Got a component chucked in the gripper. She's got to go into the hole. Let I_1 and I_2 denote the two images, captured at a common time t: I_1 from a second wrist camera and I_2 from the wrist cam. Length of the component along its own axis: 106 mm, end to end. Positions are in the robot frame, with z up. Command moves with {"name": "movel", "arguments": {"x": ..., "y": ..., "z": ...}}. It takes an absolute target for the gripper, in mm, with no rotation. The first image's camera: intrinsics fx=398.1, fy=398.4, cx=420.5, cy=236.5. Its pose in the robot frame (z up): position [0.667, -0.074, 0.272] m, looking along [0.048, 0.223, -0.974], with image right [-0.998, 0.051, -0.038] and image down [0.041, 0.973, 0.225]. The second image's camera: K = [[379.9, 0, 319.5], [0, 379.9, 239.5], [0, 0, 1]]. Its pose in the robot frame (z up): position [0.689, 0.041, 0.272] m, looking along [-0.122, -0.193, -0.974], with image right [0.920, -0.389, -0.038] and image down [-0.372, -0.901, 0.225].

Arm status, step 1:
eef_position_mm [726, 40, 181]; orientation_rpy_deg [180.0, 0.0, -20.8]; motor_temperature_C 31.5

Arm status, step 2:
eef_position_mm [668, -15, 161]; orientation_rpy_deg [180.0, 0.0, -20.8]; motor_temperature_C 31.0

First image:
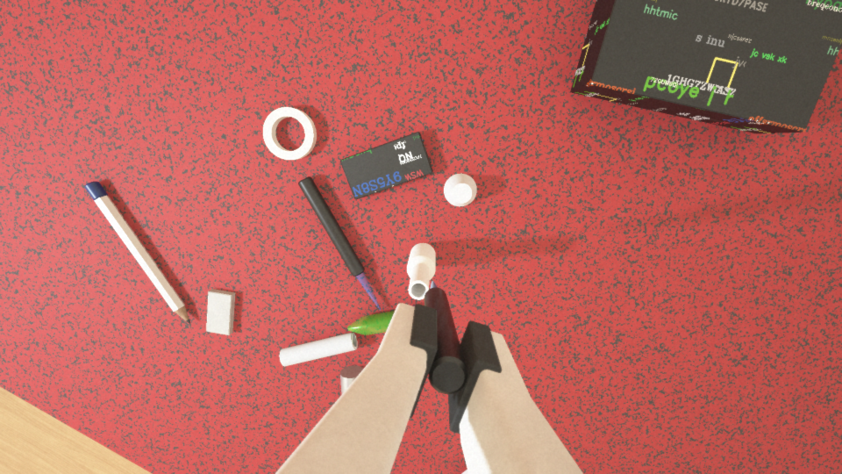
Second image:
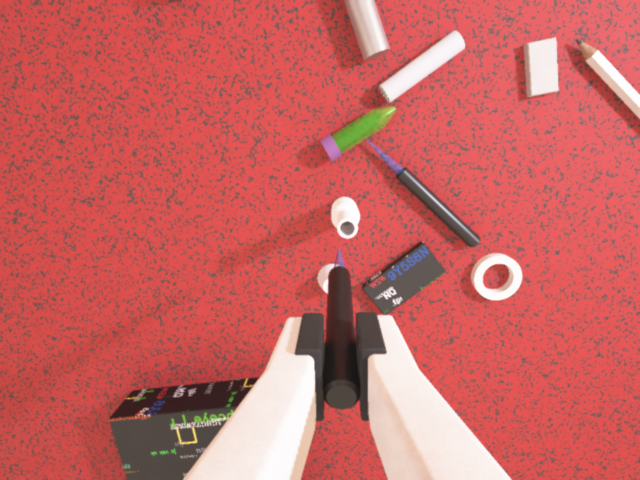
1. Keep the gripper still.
{"name": "movel", "arguments": {"x": 668, "y": -15, "z": 161}}
